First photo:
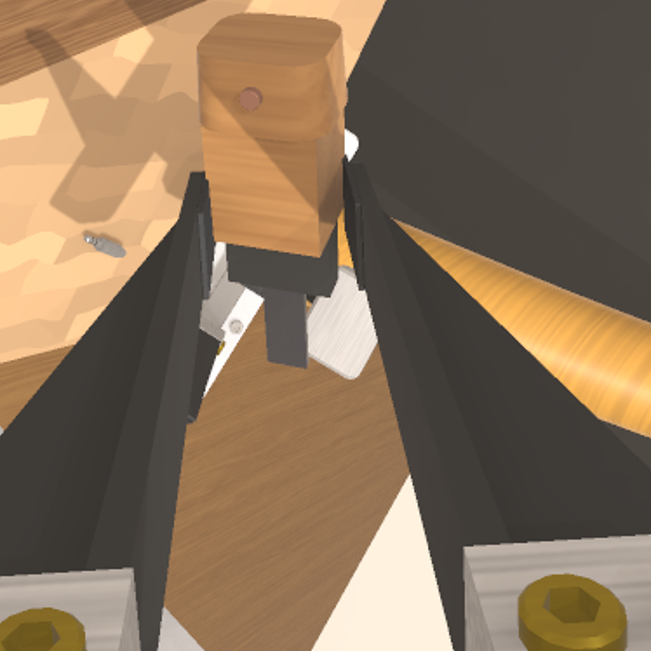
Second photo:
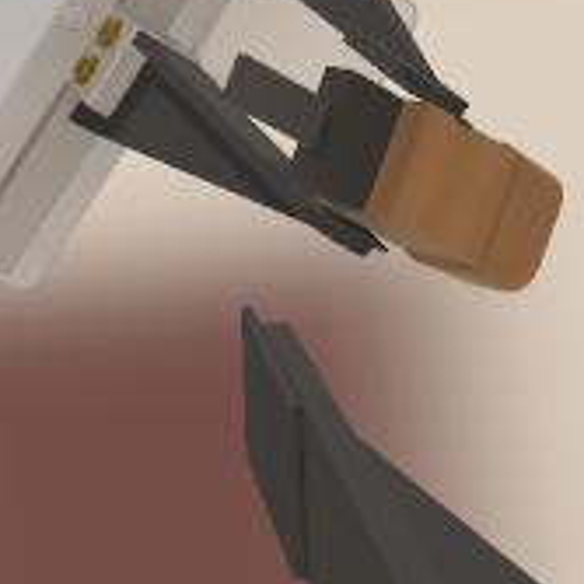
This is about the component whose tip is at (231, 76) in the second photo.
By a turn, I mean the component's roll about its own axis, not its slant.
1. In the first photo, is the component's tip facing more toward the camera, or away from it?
away

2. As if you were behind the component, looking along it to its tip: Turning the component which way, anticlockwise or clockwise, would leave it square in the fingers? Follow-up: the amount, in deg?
20° anticlockwise

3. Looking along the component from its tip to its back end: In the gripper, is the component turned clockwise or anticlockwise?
anticlockwise

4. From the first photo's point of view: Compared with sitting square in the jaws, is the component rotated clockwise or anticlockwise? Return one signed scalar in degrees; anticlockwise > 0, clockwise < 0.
-20
